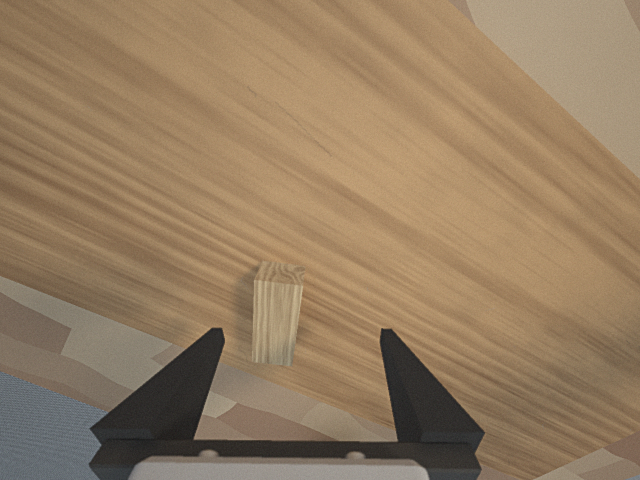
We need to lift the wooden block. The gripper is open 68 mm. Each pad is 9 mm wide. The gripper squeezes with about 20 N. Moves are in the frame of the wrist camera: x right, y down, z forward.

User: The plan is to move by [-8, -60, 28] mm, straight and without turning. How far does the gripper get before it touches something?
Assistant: About 55 mm

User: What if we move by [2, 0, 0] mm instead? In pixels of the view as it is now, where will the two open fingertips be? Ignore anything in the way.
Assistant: [227, 334] and [384, 334]

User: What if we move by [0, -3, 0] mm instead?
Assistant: [223, 326] and [380, 326]

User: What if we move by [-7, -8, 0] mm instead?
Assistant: [208, 315] and [365, 316]

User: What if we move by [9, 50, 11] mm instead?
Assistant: [251, 429] and [393, 431]
